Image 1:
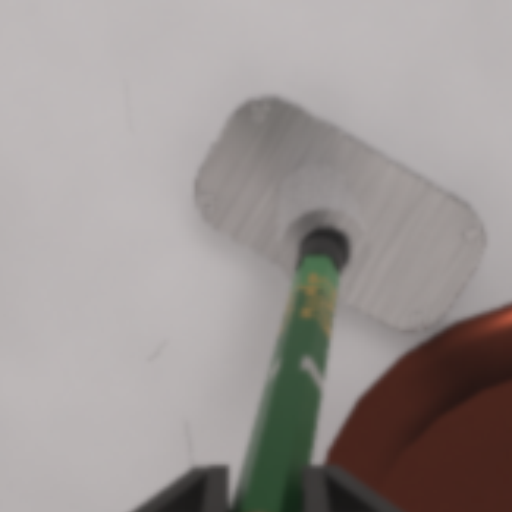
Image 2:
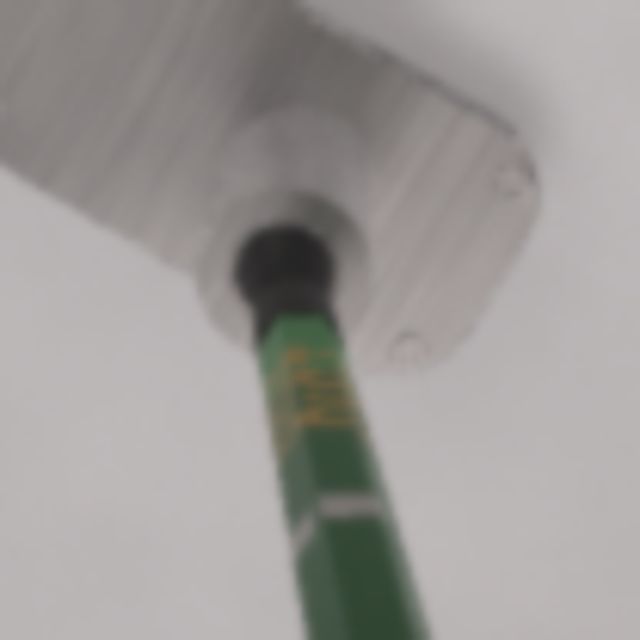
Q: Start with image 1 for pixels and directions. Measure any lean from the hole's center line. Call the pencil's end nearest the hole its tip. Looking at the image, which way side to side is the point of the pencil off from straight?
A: Right
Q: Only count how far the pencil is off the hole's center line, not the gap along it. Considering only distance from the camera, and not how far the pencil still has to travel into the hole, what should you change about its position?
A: Move it farther from the camera
